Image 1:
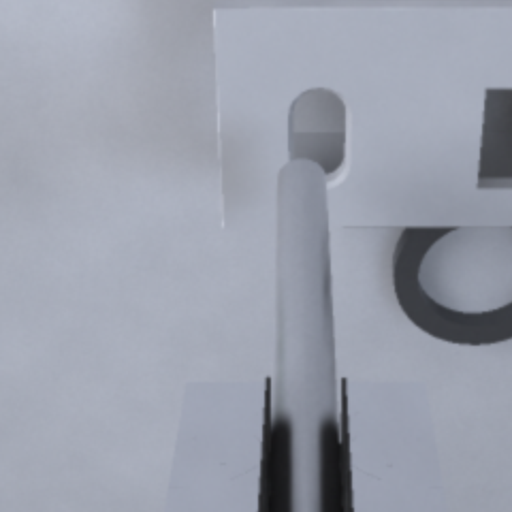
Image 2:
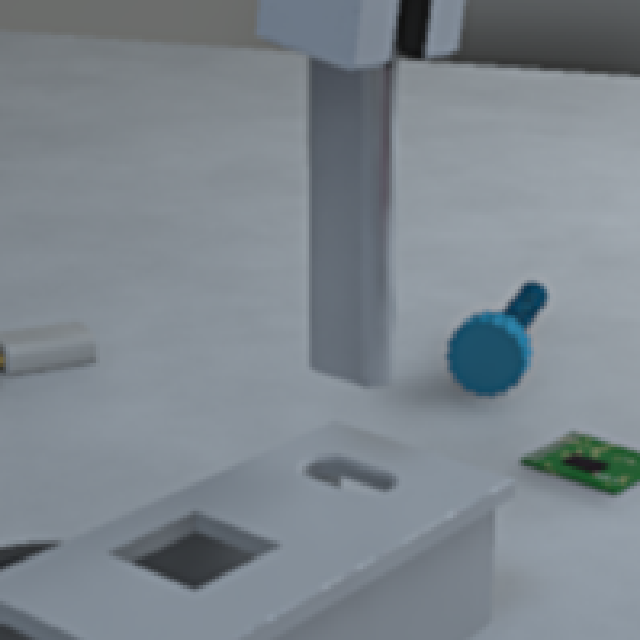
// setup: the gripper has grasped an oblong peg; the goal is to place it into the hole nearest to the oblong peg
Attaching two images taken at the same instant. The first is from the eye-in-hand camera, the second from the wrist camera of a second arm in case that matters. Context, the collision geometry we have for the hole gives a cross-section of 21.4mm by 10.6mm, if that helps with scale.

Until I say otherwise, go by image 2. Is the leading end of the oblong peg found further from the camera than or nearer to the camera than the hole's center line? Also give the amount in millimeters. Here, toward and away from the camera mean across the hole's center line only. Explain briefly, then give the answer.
Image 2: leading end at [351, 374], hole at [347, 473]
Image 1: leading end at [301, 203], hole at [319, 140]
Let g be the gap along the axis, d the offset away from image 2's camera, and s the offset to the right in image 2
s ≈ 0.7 mm
In image 2 it looks 20.3 mm out along the axis: 0.91 g + 0.42 d = 20.3
In image 1 it looks -3.9 mm across the axis (right is positive): -0.8 d - 0.61 s = -3.9
Solving: g = 20.3 mm, d = 4.3 mm
So: further, 4.3 mm
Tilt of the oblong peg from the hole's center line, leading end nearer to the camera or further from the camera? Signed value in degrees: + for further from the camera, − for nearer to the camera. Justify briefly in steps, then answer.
If it were straight, the oblong peg would be seen about 69° from end-on
It's seen about 69° from end-on
Its back end leans 69 - 69 = 0°
So: 0
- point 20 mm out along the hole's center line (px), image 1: [322, 191]
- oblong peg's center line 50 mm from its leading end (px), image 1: [303, 379]
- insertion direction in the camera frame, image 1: [0.00, -0.49, 0.87]
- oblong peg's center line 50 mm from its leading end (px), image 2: [352, 134]
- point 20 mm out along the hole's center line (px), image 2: [347, 384]
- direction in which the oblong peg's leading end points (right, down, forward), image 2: [-0.04, 0.93, 0.36]
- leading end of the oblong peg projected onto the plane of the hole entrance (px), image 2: [350, 465]
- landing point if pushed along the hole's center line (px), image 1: [300, 150]
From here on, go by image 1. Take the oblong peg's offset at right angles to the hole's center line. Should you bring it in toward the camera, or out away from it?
In toward the camera
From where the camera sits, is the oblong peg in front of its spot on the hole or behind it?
behind
